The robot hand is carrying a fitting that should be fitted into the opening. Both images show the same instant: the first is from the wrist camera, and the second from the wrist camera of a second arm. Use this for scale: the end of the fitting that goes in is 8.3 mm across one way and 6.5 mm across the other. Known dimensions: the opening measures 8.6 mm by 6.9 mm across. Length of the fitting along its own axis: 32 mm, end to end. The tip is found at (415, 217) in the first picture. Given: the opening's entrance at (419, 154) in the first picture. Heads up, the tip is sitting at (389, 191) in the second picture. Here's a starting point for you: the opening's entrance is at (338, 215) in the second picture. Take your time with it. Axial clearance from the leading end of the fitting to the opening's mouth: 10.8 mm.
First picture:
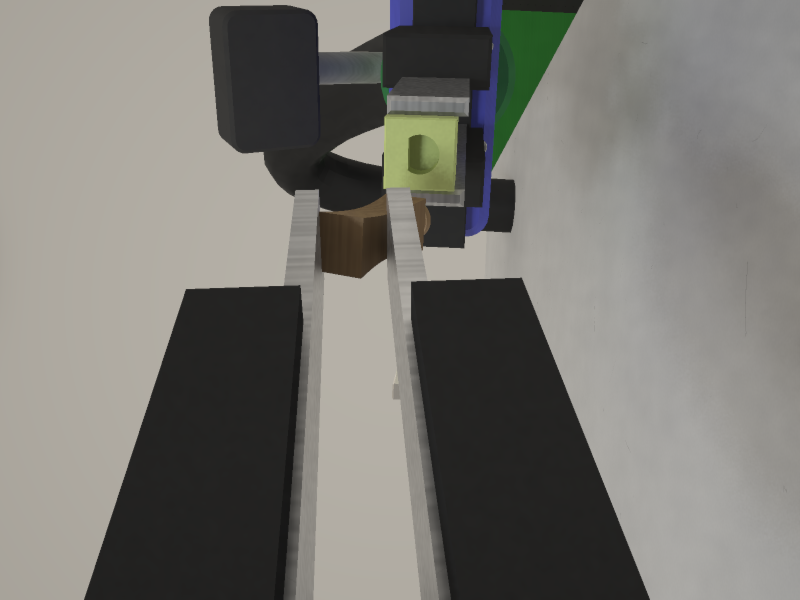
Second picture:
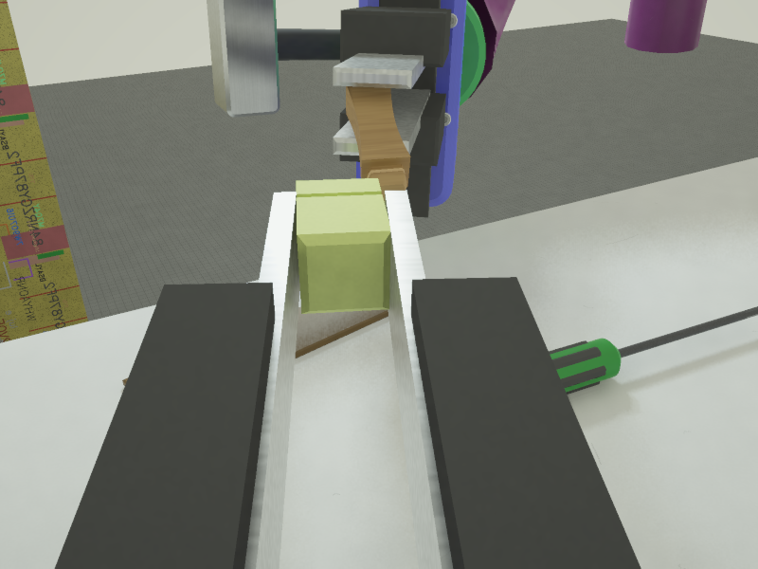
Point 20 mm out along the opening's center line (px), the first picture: (413, 170)
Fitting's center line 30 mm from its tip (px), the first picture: (346, 242)
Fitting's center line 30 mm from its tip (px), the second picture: (369, 103)
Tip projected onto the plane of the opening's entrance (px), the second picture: (395, 213)
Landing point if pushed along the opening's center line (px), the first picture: (418, 206)
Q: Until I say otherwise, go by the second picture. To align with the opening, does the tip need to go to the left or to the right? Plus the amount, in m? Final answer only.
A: Left, 0.011 m
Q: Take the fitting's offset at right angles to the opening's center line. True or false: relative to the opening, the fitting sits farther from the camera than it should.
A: True
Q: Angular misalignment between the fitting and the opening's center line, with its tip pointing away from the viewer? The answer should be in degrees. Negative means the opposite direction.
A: 20
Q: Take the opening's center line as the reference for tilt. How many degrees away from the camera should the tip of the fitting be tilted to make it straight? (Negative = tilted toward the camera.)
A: -20°
